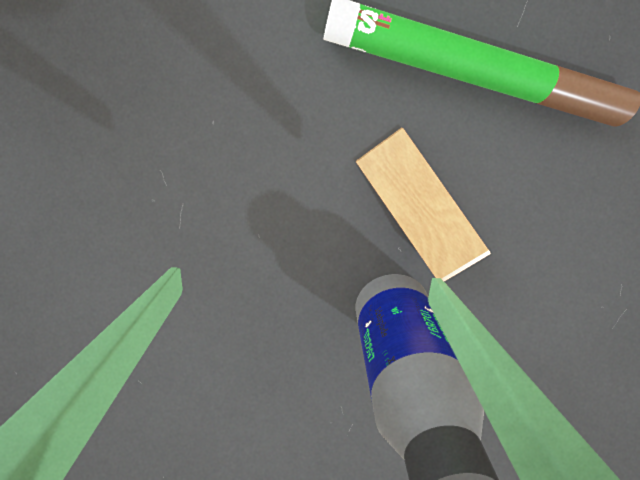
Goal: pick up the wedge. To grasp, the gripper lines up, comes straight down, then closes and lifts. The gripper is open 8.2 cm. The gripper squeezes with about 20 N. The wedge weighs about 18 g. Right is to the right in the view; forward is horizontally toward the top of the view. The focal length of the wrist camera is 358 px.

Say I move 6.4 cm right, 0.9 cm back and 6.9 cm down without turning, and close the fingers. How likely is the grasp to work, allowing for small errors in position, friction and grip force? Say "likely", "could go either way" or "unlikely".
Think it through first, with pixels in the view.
Open fingertips: (355, 228) and (511, 235)
Their height above the table: 0.9 cm
Way in: clear.
The fingers overlap it by 2.1 cm from their tips.
Width at the pads: 3.9 cm
Once gripped, the pads press on it about 10° from head-on.
Weight: about 18 g
Center of mass: (427, 216), 1.3 cm horizontally from the middle of where it's gripped
The pads can hold that.
Answer: likely

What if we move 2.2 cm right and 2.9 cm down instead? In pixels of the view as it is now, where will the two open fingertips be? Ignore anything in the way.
(261, 242) and (462, 251)

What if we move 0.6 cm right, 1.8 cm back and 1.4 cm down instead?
(216, 301) and (428, 308)

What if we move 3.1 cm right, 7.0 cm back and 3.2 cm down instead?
(289, 372) and (456, 377)

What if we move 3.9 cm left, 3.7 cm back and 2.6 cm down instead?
(125, 325) and (314, 332)

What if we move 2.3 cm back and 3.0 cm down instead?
(213, 292) and (403, 299)

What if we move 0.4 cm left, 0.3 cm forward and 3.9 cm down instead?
(202, 226) and (395, 235)

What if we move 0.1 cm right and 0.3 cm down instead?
(186, 274) and (429, 283)

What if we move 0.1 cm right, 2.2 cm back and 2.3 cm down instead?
(211, 298) and (410, 306)
